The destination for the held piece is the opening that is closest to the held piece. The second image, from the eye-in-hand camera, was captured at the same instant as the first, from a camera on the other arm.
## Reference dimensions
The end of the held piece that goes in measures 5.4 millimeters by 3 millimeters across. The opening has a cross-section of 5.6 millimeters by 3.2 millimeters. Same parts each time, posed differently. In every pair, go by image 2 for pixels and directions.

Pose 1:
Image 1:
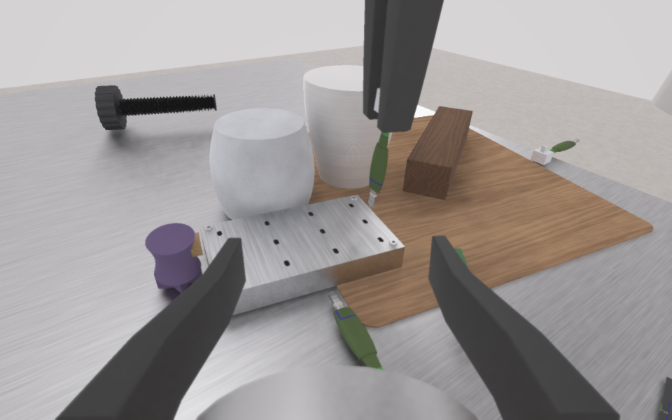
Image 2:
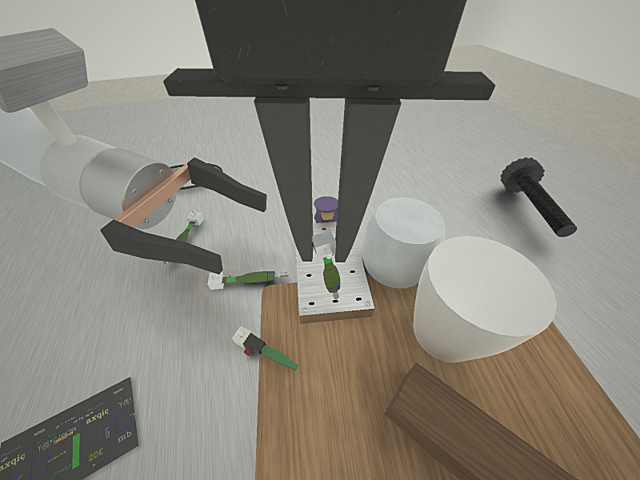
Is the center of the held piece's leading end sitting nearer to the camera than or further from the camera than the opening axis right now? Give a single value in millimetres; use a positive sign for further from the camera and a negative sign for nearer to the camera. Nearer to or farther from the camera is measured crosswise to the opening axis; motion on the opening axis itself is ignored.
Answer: -3.6
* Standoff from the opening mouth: 12.2 mm

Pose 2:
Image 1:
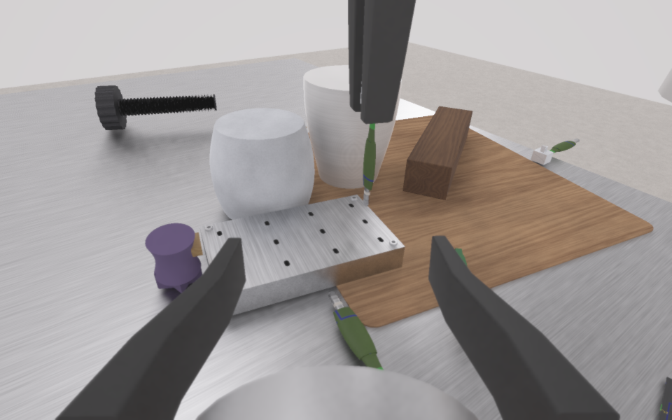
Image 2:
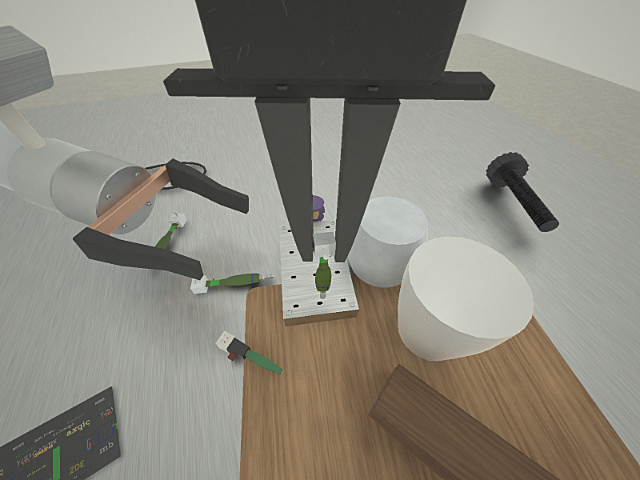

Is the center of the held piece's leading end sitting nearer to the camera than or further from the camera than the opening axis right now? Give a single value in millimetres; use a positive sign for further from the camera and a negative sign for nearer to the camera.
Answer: -0.8
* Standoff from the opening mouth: 11.6 mm
